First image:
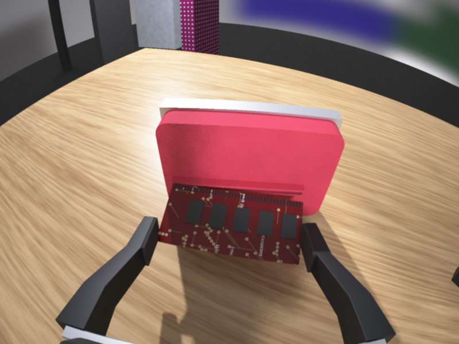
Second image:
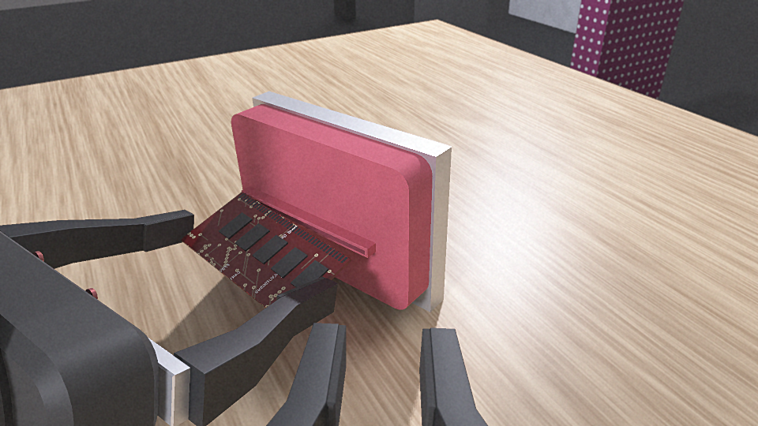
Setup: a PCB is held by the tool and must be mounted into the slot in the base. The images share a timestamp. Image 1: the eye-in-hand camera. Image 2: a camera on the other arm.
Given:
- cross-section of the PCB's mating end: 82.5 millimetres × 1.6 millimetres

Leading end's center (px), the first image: (237, 193)
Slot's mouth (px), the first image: (237, 189)
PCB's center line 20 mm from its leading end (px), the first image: (231, 223)
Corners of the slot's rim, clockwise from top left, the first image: (174, 184), (300, 192), (299, 194), (175, 186)
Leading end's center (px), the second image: (292, 223)
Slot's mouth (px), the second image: (298, 221)
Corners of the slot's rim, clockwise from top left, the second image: (244, 194), (362, 249), (362, 253), (244, 198)
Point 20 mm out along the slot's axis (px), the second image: (267, 240)
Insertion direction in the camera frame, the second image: [0.62, -0.43, 0.65]
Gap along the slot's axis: 4 mm
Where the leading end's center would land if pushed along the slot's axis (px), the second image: (298, 219)
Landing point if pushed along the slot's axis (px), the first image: (237, 188)

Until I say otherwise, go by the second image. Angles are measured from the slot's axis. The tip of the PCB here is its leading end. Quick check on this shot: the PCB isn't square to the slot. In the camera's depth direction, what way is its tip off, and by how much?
Toward the camera, 15°

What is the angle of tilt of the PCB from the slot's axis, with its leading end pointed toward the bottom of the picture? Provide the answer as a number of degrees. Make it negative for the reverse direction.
-9

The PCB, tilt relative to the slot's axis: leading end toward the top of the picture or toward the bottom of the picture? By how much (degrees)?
9 degrees up

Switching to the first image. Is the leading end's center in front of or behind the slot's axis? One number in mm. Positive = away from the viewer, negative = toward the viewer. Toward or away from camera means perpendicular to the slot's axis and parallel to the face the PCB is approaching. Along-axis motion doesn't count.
-1

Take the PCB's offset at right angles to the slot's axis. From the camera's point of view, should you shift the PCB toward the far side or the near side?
The far side
